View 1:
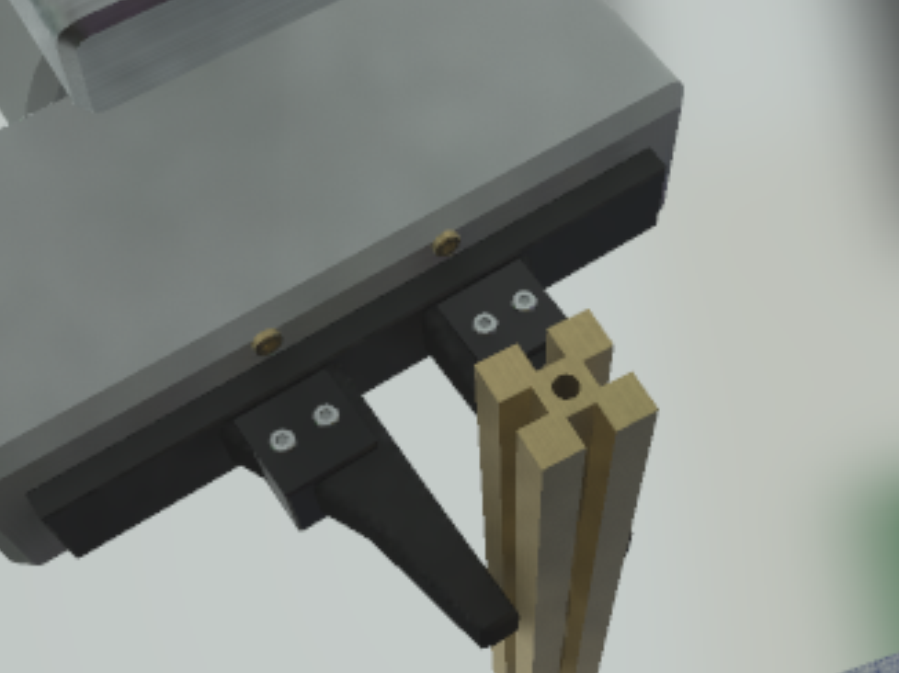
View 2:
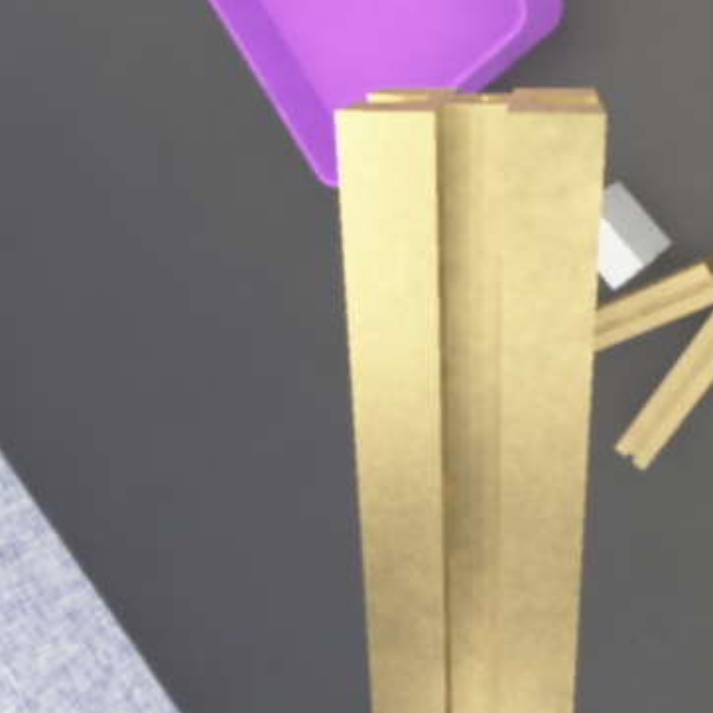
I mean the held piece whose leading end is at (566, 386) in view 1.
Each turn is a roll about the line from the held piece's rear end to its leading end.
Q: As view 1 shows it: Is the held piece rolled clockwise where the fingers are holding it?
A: Yes

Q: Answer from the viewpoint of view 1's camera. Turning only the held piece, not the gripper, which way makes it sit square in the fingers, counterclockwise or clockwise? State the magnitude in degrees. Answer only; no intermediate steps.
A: 4.4° counterclockwise

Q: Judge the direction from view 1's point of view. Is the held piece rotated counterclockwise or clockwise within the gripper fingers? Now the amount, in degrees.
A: 4.4° clockwise

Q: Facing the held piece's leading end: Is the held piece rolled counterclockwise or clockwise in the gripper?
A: Clockwise
